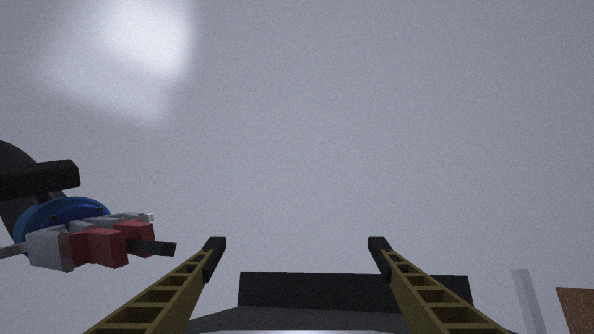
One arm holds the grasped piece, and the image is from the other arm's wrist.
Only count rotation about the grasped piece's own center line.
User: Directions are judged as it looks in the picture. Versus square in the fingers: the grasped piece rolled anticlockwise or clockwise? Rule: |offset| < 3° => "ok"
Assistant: clockwise

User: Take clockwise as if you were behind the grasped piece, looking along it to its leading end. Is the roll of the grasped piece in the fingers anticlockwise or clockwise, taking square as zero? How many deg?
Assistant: anticlockwise, 24°

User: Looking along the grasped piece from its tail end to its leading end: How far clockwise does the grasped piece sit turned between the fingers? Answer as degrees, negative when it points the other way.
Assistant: -24
